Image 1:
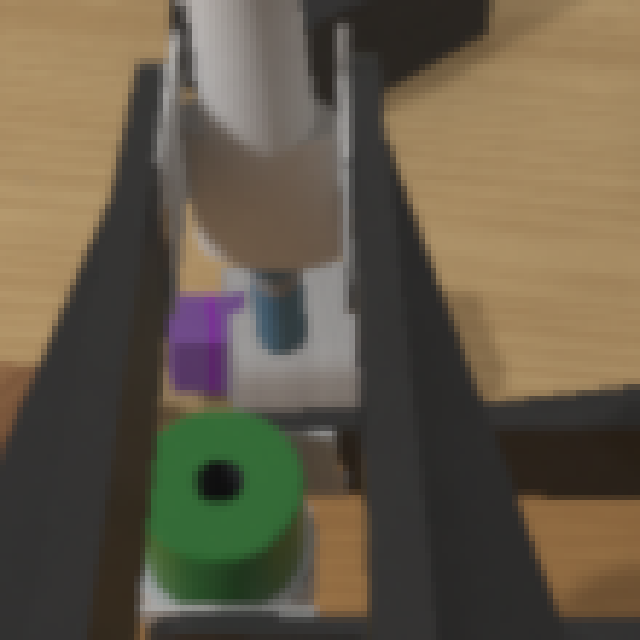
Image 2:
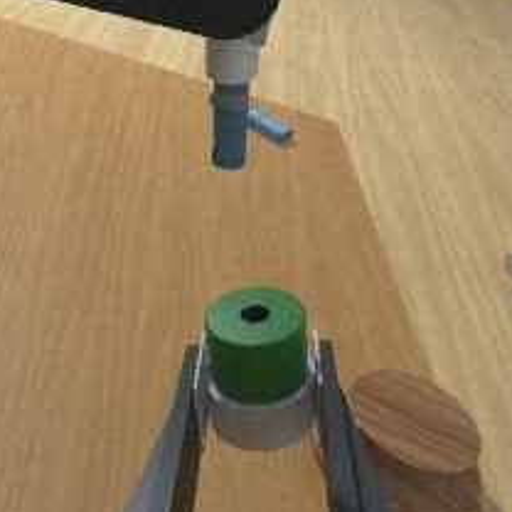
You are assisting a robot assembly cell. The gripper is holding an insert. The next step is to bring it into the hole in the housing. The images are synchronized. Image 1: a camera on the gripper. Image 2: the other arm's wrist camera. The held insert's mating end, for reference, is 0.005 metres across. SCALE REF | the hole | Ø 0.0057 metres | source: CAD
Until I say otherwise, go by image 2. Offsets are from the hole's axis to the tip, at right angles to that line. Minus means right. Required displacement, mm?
-2.1 mm
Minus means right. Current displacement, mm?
2.1 mm
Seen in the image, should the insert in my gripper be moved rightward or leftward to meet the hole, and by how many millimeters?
Rightward, 2.1 mm
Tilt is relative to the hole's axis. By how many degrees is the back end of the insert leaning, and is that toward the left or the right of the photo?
7°, toward the right.
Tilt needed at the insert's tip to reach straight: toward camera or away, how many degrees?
Away, 4°
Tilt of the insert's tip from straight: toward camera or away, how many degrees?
Toward, 4°
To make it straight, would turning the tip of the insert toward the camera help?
No
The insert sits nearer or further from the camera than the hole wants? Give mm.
Nearer, 7.5 mm.
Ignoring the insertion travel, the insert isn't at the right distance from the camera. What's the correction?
Move it farther from the camera.
